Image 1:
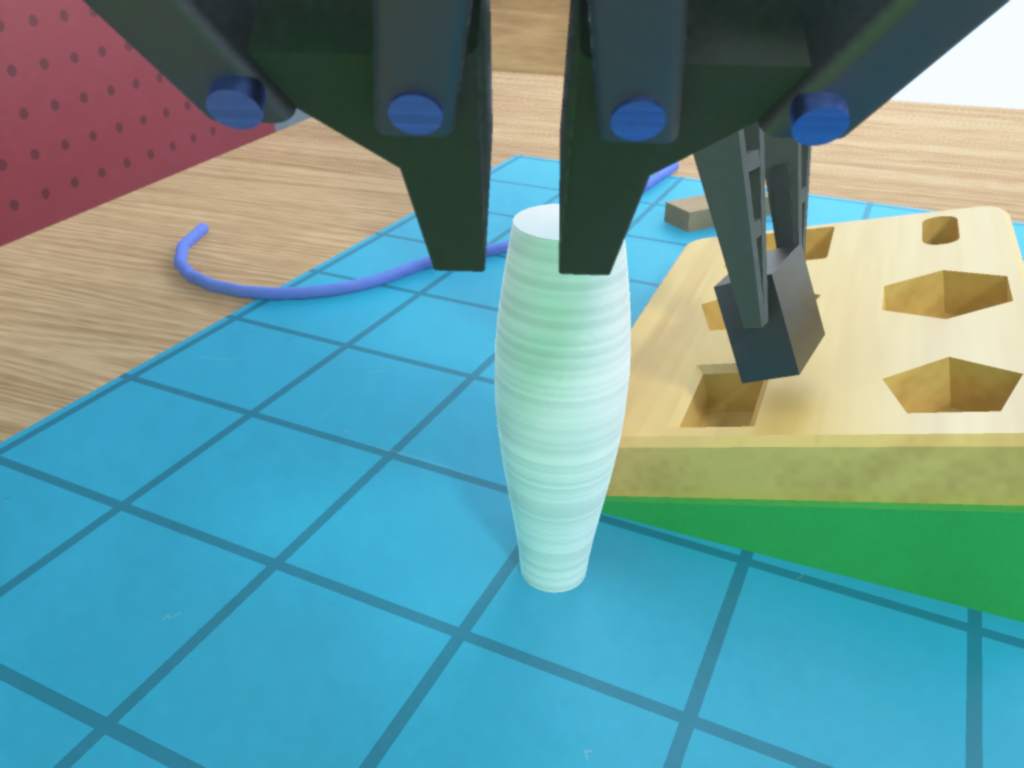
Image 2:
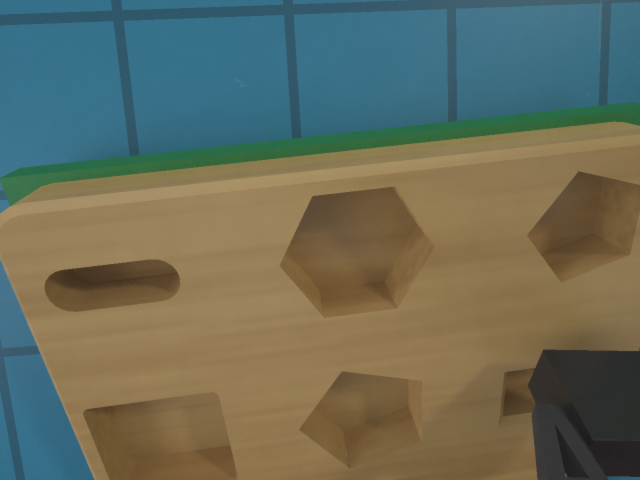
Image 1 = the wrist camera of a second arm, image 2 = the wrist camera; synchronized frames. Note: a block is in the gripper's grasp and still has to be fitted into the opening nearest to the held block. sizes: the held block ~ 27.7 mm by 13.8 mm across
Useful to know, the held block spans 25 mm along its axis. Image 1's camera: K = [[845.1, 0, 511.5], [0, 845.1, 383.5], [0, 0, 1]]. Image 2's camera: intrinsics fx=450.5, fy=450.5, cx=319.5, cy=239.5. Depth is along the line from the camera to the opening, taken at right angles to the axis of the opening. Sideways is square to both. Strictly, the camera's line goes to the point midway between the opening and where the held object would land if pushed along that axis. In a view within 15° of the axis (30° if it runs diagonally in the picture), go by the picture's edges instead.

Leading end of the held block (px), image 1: [785, 358]
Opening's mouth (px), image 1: [722, 393]
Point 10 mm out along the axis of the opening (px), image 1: [717, 358]
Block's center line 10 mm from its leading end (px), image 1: [774, 320]
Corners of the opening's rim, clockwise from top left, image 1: [702, 367], [765, 364], [747, 422], [676, 423]
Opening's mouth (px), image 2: [559, 392]
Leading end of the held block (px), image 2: [587, 368]
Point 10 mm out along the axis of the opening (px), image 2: [580, 418]
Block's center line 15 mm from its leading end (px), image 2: [620, 419]
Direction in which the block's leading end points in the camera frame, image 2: [0.00, -0.56, 0.83]
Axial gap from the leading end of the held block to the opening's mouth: 9.0 mm
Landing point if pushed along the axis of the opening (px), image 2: [567, 347]
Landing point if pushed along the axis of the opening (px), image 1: [788, 390]
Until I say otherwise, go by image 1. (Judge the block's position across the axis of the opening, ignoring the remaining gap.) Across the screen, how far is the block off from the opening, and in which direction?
16.1 mm to the right
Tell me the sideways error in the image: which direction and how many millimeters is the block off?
Right, 16.1 mm
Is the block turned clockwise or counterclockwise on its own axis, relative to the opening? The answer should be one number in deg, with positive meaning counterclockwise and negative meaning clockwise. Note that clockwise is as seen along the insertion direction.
-6.0
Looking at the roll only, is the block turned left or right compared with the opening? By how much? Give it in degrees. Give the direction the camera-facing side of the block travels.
6.0° left
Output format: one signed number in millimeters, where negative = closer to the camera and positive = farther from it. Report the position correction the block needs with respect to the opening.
3.3
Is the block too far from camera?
No
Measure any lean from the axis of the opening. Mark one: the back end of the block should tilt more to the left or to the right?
right
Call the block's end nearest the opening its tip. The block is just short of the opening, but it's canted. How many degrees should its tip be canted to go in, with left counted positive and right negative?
+7.7°
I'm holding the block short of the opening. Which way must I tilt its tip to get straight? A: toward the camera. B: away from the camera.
B
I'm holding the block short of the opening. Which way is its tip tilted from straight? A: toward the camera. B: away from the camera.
A
